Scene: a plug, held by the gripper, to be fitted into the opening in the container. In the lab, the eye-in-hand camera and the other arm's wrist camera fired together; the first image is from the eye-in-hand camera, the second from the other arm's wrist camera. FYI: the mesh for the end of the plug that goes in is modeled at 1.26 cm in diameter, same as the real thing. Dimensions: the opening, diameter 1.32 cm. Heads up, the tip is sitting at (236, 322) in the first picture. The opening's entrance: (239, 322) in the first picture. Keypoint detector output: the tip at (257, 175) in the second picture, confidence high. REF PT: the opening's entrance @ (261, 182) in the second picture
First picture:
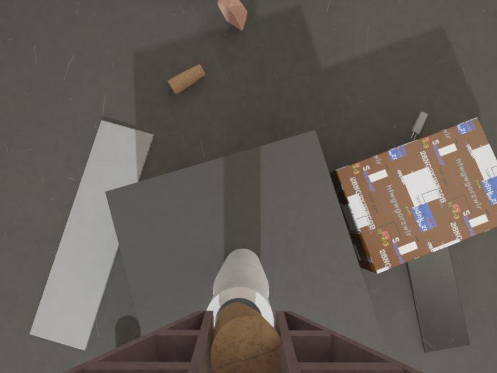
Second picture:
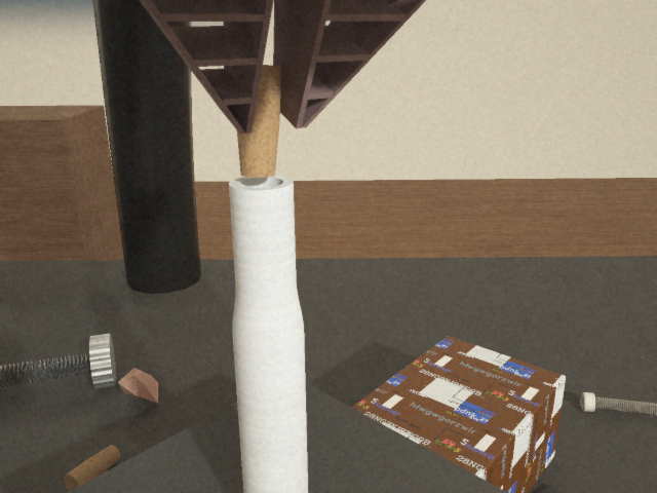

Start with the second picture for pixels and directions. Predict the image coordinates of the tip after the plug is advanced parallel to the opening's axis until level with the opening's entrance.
(258, 182)

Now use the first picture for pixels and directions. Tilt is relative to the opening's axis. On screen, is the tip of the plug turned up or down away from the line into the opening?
down

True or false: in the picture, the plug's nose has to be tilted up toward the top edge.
True

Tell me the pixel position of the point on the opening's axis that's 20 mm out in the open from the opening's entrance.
(237, 348)

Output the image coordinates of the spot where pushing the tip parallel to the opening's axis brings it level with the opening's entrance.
(236, 319)

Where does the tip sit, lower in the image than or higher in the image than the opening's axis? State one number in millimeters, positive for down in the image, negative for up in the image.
-0.7

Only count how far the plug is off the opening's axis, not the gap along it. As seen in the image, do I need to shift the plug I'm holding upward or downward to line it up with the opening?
downward

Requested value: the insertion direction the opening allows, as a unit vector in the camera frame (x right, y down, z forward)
[-0.01, 0.10, 0.99]

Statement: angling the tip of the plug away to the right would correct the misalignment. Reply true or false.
true

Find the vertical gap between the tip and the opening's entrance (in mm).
2.1 mm

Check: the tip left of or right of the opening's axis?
Left

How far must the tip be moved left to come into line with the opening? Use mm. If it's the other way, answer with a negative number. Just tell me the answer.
-0.6

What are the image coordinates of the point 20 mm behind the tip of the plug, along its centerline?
(242, 340)

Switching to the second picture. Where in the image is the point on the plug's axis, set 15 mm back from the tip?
(257, 123)

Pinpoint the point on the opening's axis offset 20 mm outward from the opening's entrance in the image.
(257, 113)
